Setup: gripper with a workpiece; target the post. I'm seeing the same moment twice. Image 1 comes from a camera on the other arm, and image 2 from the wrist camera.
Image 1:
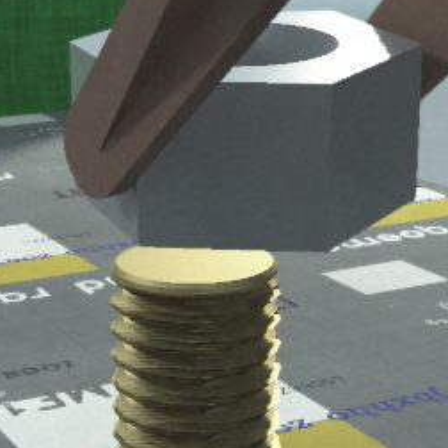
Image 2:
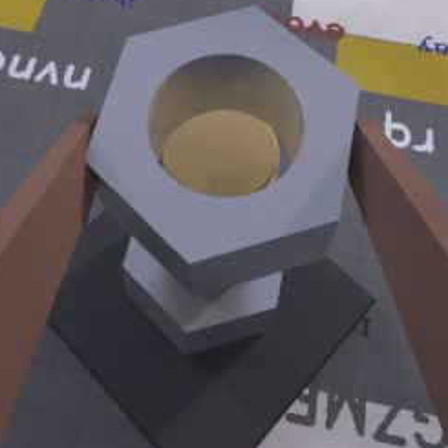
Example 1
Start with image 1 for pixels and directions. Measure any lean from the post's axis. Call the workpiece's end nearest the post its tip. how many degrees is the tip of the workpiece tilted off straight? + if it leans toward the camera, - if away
-6°
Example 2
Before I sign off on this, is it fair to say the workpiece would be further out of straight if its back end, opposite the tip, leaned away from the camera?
No
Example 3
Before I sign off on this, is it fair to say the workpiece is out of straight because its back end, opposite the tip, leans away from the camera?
No
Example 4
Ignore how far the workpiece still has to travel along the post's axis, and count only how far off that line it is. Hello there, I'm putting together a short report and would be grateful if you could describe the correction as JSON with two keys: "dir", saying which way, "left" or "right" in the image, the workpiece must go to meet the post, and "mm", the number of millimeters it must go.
{"dir": "left", "mm": 6.5}
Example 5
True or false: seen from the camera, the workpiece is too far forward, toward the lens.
True
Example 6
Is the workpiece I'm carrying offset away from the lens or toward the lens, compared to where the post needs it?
It's offset toward the lens.
